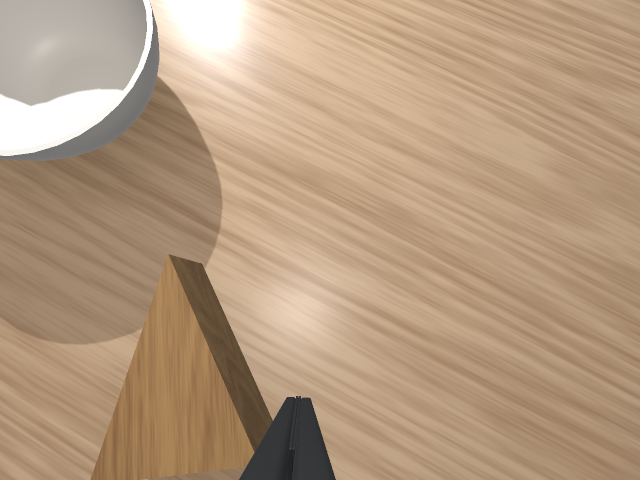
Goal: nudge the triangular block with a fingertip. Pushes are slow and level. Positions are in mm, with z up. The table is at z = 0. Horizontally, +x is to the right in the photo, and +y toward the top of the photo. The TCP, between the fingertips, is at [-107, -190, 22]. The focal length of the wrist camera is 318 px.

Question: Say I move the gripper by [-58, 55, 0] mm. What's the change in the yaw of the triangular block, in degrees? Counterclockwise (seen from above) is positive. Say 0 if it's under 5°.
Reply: 10
